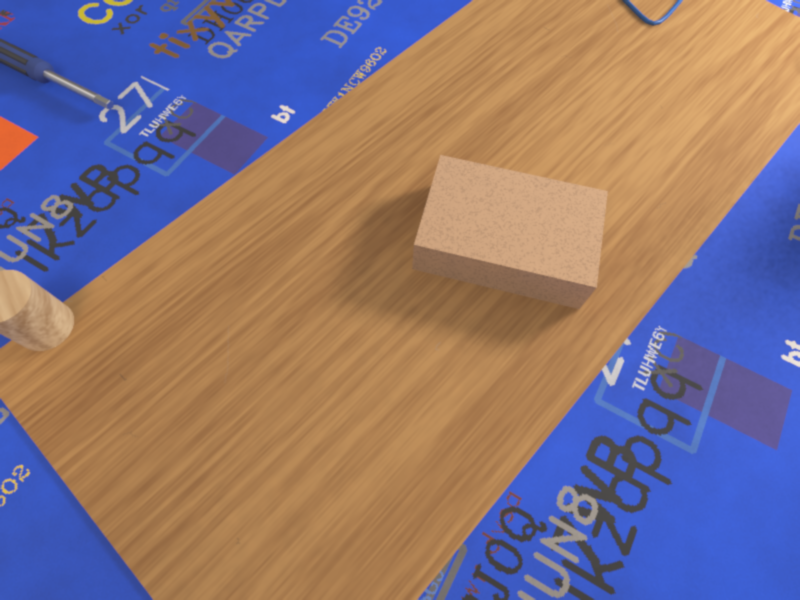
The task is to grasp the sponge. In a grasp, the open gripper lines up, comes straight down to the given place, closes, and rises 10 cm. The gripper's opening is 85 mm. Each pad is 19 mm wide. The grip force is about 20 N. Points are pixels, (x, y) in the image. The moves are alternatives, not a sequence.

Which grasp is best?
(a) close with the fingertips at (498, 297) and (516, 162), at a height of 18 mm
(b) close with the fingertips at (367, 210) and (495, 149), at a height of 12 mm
(a)

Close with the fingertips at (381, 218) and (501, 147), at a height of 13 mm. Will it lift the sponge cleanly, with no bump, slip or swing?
No.

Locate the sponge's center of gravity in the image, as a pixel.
(508, 230)

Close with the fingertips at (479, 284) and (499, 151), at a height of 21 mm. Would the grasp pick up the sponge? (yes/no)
yes

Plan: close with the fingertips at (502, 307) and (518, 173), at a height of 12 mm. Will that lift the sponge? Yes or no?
Yes

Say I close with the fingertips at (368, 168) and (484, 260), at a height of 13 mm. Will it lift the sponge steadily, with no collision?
No.

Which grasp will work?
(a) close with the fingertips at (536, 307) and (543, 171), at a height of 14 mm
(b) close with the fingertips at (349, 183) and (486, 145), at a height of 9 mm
(a)

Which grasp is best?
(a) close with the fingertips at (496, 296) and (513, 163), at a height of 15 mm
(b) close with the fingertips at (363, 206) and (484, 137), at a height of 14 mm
(a)

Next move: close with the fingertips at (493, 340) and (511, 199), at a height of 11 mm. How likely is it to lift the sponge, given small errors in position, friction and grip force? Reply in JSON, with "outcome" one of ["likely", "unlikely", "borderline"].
{"outcome": "unlikely"}
